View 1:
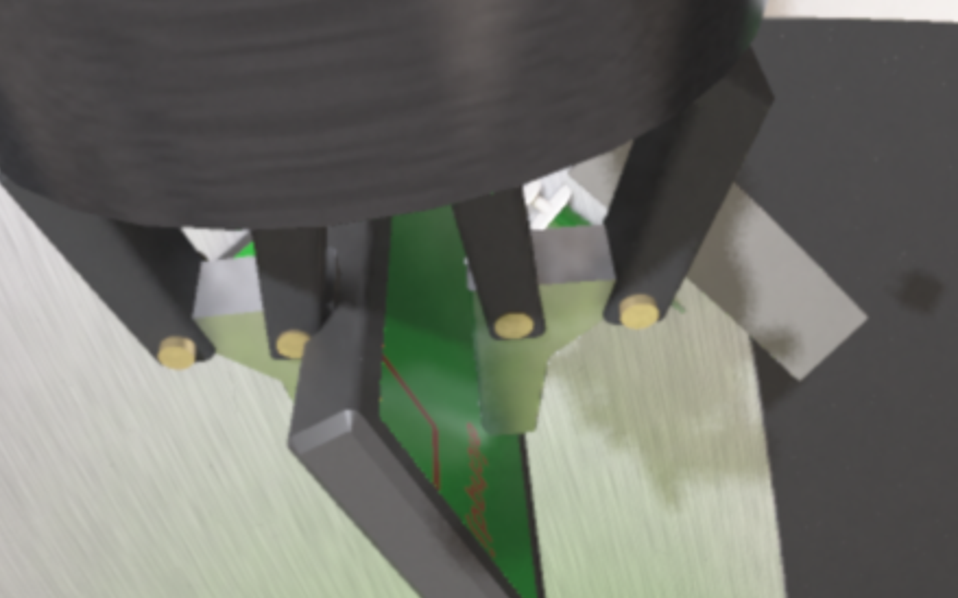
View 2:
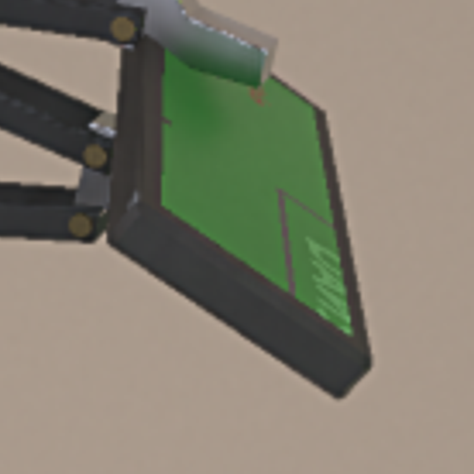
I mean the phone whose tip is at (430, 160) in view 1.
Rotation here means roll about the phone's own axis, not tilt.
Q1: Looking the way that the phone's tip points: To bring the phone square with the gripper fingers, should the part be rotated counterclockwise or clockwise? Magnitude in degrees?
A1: clockwise, 24 degrees
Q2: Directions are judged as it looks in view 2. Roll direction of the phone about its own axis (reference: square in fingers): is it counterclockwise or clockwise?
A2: clockwise
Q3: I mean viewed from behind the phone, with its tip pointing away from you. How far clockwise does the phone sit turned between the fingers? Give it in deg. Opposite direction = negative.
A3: -24
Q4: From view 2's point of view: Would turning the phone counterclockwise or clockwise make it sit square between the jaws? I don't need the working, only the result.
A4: counterclockwise
